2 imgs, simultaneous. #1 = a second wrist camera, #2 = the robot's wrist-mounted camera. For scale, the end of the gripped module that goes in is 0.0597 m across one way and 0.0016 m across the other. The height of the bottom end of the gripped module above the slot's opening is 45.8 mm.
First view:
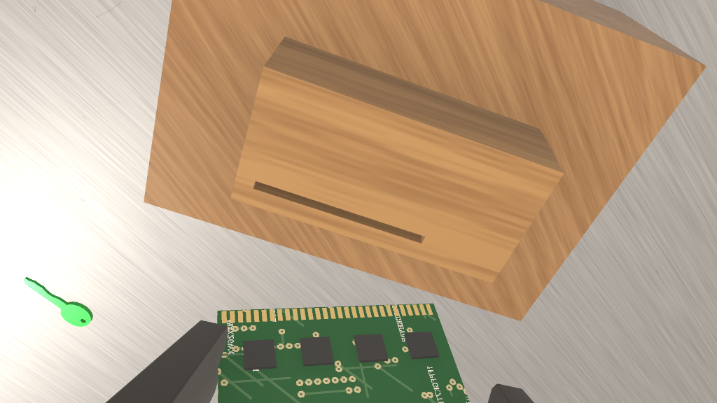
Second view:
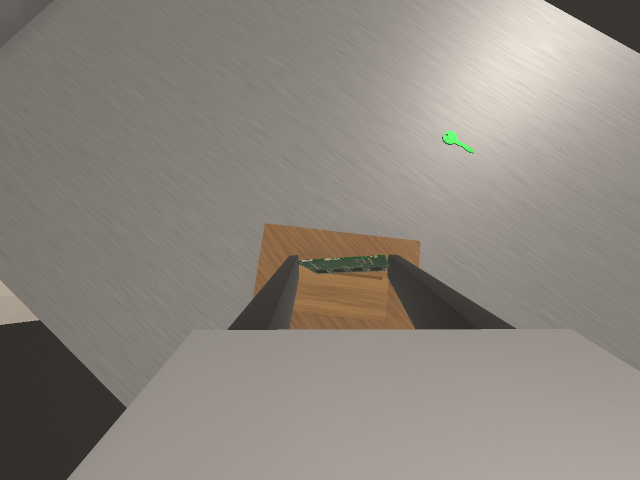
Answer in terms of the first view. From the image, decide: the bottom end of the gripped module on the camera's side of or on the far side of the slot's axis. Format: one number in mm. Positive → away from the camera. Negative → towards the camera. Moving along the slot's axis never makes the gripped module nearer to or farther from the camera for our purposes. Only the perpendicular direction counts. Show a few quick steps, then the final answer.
Leading end at (331, 308), slot at (340, 213)
Gap along the axis ≈ 45.8 mm
Pushed straight in, it lands at (346, 215)
Its miss has a component of 0.9 px away from the camera
Scale that way ≈ 2.42 px/mm
Offset = 0.9 / 2.42 = 0.4 mm
Final answer: 0.4
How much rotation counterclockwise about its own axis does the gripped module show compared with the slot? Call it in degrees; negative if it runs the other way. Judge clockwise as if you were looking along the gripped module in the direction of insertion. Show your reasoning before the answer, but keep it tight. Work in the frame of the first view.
Across its leading end, its midline runs from (221, 311) to (429, 304)
Matched to the slot, that would run from (222, 303) to (424, 312)
So it's rolled about 7° counterclockwise
Final answer: 7
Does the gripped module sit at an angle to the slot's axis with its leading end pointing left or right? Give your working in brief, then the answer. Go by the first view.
Leading end at (331, 308)
20 mm back along its center line: (344, 375)
If it were straight, that would be at (321, 366)
The difference has a component of 24.3 px right
At about 4.16 px/mm, that's 24.3 / 4.16 = 5.8 mm
Its tail end leans asin(5.8 / 20) = 17° that way, so its leading end points left
Final answer: Left
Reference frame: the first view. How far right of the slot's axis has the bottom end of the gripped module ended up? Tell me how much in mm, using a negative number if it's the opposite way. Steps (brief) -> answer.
Leading end at (331, 308), slot at (340, 213)
Gap along the axis ≈ 45.8 mm
Pushed straight in, it lands at (346, 215)
Its miss has a component of 6.2 px right
Scale that way ≈ 2.91 px/mm
Offset = 6.2 / 2.91 = 2.1 mm
Final answer: 2.1
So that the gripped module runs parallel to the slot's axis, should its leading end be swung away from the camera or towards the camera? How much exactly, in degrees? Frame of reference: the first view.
Away, 9°
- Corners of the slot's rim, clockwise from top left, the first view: (255, 180), (425, 236), (421, 243), (253, 188)
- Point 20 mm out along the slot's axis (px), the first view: (334, 248)
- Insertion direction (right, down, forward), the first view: [0.08, -0.53, 0.84]
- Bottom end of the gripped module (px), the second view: (352, 271)
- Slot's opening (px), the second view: (350, 274)
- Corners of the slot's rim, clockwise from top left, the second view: (319, 269), (381, 276), (381, 280), (319, 272)
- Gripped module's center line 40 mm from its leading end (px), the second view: (340, 260)
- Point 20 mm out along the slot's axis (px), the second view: (352, 273)
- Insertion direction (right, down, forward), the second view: [0.03, 0.17, 0.98]
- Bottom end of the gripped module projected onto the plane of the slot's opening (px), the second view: (348, 274)
